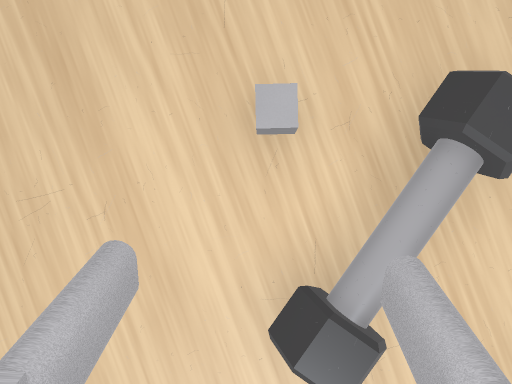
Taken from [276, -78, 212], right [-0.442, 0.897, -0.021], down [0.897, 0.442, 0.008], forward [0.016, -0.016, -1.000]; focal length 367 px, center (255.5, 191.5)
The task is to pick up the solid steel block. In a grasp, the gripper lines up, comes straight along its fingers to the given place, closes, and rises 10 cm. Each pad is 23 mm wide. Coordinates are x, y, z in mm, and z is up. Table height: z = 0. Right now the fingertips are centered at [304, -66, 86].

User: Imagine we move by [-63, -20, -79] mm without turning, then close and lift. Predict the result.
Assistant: It's held firmly, and lifts cleanly.
